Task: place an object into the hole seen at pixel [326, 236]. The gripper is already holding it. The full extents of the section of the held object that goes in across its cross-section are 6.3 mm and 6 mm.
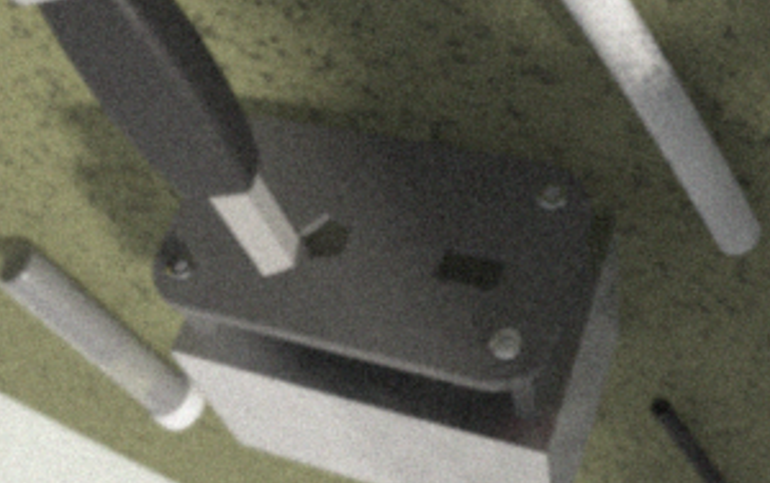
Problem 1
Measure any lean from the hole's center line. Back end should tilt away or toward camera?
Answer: toward
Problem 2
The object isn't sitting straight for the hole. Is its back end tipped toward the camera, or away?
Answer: Away
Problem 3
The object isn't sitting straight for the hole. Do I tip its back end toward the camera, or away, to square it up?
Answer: Toward
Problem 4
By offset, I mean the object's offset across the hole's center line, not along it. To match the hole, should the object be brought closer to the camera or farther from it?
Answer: Farther
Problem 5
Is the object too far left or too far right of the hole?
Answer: left
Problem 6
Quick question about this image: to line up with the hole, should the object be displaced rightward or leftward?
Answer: It should be displaced rightward.
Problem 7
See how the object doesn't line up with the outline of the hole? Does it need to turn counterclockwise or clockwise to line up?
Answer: clockwise
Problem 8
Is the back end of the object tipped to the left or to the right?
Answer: left
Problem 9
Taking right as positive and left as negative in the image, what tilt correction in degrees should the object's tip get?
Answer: -4°
